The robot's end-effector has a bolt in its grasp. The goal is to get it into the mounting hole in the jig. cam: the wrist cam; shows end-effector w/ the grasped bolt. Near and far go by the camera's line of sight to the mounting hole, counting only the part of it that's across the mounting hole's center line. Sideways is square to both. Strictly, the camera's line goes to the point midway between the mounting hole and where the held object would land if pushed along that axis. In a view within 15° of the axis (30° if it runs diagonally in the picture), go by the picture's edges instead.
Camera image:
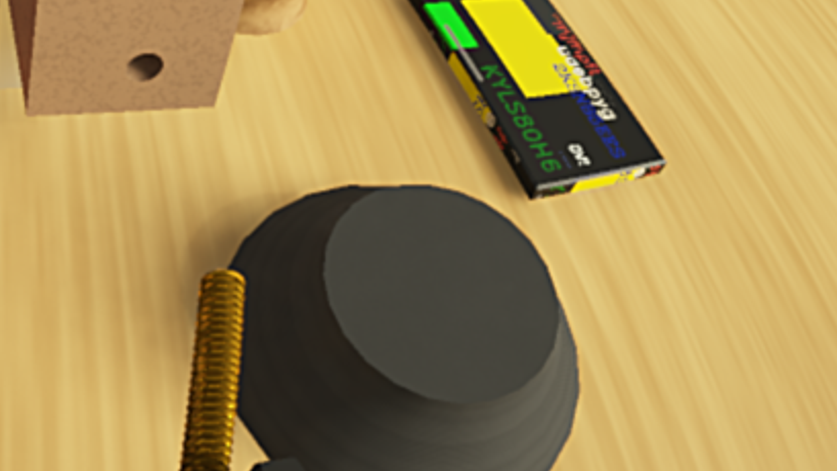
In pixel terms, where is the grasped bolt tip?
(222, 281)
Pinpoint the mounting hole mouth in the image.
(144, 67)
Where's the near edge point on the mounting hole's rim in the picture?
(140, 54)
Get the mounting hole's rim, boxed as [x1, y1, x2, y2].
[125, 52, 163, 81]
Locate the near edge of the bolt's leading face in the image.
(219, 268)
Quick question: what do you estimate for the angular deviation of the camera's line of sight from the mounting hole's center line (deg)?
46°
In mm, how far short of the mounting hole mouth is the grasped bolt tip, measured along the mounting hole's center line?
43.3 mm
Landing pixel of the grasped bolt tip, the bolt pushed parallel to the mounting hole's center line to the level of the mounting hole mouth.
(154, 55)
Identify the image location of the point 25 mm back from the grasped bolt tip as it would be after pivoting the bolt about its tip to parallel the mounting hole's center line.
(268, 456)
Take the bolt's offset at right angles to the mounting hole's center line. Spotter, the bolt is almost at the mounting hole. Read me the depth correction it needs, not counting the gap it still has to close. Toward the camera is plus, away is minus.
-1.9 mm
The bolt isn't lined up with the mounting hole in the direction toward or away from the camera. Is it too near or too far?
Too near
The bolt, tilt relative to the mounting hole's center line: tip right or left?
right
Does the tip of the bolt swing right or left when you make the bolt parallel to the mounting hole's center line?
left
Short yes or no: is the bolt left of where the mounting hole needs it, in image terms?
No
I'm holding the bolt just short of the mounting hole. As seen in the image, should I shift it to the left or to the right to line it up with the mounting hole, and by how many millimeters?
To the left, 2.0 mm
